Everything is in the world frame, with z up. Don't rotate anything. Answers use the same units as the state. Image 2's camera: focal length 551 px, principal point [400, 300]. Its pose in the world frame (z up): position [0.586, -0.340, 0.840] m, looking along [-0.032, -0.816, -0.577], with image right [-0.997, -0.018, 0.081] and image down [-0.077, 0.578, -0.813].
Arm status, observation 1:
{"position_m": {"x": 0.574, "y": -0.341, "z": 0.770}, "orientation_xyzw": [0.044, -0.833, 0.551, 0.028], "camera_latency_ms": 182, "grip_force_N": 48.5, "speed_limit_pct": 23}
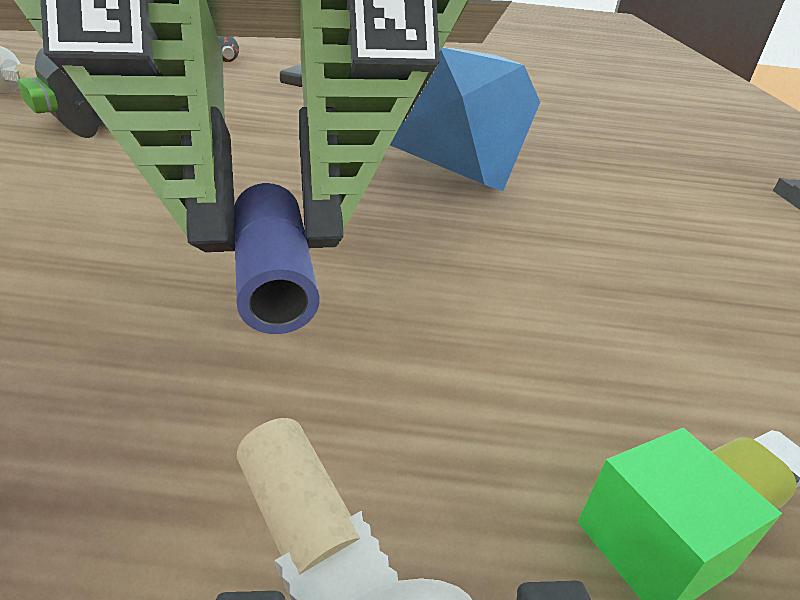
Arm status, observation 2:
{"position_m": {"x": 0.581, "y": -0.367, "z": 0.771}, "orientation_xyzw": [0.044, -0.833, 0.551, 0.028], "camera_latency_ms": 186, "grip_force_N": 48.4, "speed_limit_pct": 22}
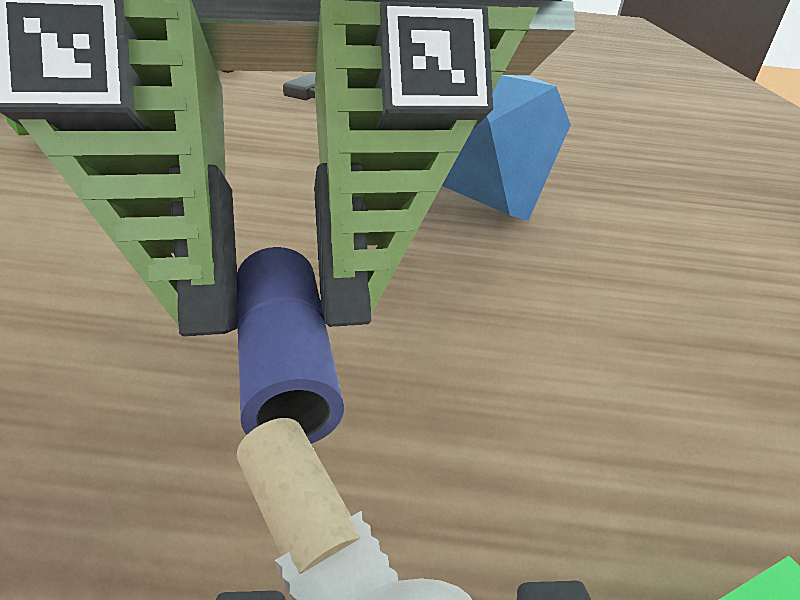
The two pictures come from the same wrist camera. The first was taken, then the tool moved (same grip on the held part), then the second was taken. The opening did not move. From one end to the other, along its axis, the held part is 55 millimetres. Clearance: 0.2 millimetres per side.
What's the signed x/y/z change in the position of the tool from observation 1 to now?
{"x": 0.007, "y": -0.026, "z": 0.001}
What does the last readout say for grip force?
48.4 N
